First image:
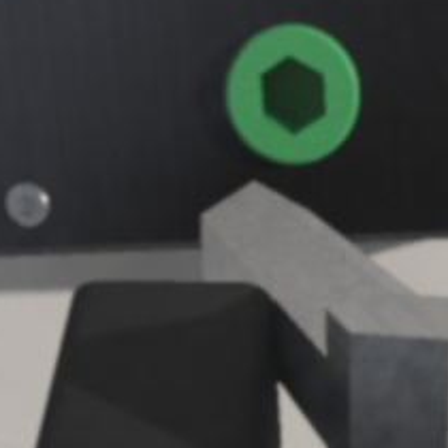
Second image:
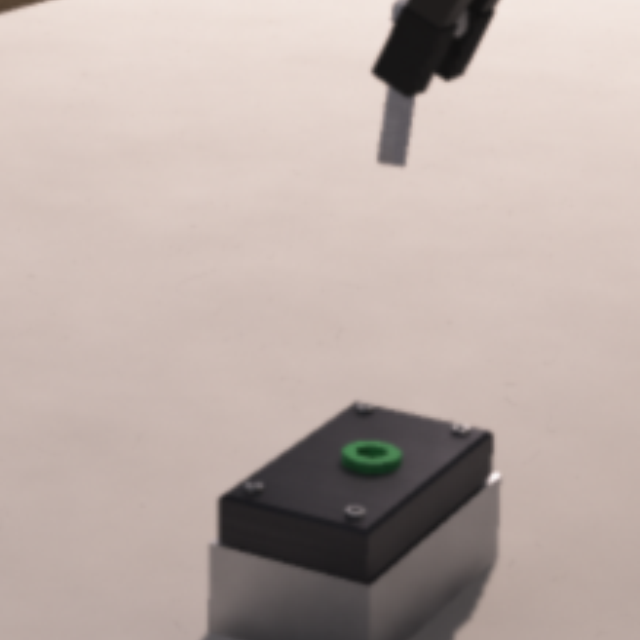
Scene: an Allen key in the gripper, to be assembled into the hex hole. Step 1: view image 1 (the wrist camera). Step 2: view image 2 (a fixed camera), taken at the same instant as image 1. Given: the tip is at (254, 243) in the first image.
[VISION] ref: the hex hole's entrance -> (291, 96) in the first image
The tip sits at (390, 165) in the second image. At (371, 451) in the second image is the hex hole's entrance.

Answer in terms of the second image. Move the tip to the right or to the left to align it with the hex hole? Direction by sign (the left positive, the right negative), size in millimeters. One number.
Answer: 2.6
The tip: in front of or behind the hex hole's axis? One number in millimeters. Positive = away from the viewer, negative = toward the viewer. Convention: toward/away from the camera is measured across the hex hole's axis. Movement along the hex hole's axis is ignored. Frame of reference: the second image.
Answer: 0.6
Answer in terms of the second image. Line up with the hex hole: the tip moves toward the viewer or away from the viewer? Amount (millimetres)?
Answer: 0.6 mm toward
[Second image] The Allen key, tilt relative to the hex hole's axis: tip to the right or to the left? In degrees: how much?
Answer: 7° left
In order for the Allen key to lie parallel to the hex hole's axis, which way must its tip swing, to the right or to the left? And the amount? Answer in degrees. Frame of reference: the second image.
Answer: 7° right
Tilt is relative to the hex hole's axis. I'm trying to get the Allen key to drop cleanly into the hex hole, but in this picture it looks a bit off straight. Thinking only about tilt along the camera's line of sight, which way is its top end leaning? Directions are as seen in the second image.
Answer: Away from the camera
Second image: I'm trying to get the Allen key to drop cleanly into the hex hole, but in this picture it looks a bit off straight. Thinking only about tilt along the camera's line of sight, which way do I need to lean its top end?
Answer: Toward the camera
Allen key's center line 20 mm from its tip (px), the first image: (339, 329)
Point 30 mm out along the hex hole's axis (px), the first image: (267, 132)
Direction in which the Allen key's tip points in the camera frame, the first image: [-0.25, -0.35, 0.90]
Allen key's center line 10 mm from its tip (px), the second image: (397, 118)
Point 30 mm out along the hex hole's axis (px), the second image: (374, 319)
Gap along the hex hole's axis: 63.8 mm
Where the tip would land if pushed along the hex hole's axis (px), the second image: (384, 451)
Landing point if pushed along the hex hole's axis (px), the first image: (310, 118)
